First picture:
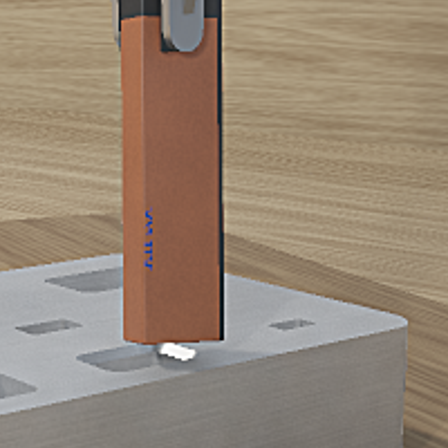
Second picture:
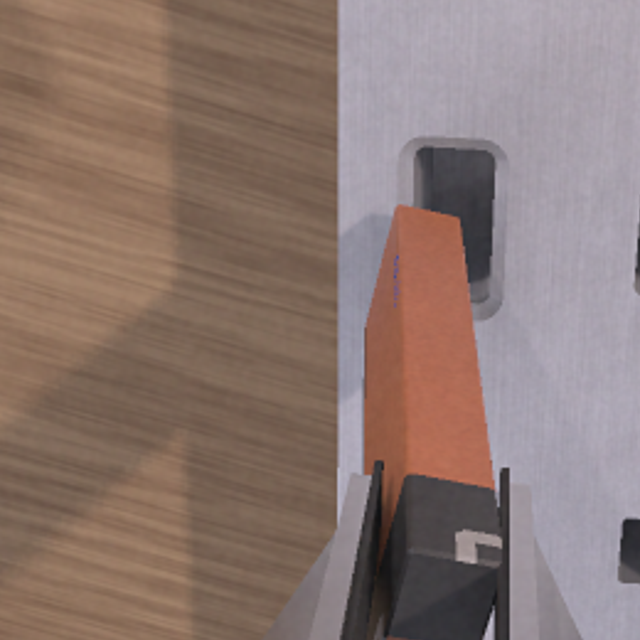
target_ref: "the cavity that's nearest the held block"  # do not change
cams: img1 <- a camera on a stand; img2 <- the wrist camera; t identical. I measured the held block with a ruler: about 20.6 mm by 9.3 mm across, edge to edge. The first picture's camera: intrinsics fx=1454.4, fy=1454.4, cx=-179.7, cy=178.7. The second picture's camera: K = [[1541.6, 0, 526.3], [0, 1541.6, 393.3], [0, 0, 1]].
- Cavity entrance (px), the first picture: (137,356)
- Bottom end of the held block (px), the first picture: (173,340)
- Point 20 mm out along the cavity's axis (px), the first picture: (139,268)
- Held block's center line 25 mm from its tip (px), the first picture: (173,228)
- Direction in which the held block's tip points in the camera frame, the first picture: [0.01, 1.00, 0.00]
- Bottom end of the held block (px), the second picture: (411,276)
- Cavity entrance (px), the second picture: (451,230)
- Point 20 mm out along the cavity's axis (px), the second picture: (438,277)
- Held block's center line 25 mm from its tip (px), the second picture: (415,356)
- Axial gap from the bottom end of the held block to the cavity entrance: 4 mm
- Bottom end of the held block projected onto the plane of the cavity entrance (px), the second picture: (414,267)
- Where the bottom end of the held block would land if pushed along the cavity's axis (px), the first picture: (173,357)
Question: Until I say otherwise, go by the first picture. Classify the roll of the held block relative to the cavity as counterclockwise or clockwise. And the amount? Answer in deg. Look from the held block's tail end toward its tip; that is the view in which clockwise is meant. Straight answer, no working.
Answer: Clockwise, 12 deg
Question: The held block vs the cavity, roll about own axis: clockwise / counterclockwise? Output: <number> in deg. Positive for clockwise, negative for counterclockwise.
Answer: 12
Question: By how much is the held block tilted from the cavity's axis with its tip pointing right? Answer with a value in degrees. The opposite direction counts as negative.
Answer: 2
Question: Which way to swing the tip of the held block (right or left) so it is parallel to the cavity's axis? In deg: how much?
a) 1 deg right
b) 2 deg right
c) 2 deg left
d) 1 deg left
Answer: c
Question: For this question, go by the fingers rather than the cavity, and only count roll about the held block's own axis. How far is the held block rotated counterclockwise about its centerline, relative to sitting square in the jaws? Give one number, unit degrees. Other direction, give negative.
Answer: -12
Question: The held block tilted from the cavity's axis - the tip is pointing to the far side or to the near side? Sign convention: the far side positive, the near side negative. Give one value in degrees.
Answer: -9
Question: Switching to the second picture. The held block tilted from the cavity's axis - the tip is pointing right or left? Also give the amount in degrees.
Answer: Left, 8 deg
